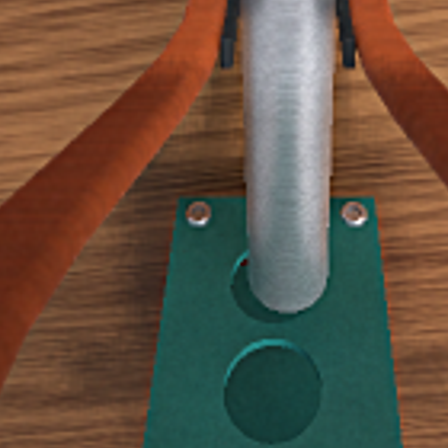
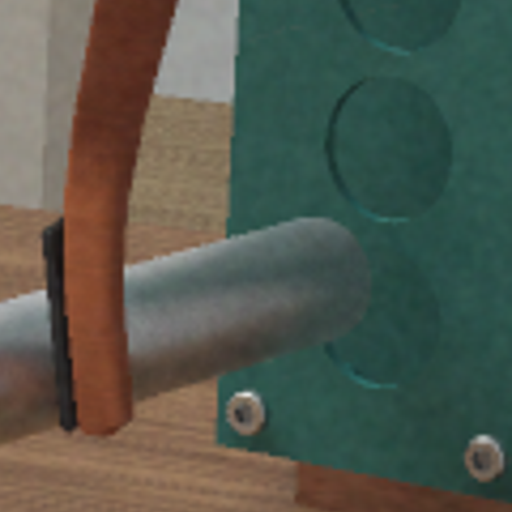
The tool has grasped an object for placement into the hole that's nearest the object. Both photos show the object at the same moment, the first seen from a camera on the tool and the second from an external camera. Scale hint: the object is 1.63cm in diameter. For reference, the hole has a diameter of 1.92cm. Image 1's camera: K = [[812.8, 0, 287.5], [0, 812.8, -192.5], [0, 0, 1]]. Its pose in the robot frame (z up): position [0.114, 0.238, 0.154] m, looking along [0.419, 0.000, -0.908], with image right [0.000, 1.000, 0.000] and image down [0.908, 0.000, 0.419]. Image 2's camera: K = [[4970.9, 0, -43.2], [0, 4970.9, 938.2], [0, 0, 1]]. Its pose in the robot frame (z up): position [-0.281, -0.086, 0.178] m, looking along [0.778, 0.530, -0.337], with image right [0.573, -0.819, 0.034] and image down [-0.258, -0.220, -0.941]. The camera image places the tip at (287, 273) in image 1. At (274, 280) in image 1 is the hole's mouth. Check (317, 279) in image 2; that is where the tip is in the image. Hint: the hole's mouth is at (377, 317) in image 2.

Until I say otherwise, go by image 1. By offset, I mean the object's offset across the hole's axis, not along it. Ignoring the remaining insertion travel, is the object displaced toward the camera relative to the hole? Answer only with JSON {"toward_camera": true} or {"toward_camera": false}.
{"toward_camera": true}

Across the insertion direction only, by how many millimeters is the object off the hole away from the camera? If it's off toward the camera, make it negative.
-6.4 mm
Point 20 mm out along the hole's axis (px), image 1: (273, 216)
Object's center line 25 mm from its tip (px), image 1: (287, 187)
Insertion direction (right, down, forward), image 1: [0.00, 0.91, 0.42]
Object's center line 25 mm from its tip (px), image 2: (215, 309)
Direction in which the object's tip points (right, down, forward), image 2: [0.57, -0.26, 0.78]
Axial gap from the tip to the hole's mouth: 11.1 mm
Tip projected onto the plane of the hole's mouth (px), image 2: (361, 266)
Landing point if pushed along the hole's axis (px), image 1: (287, 308)

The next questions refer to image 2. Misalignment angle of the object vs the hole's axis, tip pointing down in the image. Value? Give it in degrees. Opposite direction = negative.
0.0

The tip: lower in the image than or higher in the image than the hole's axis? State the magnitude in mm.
7.0 mm higher
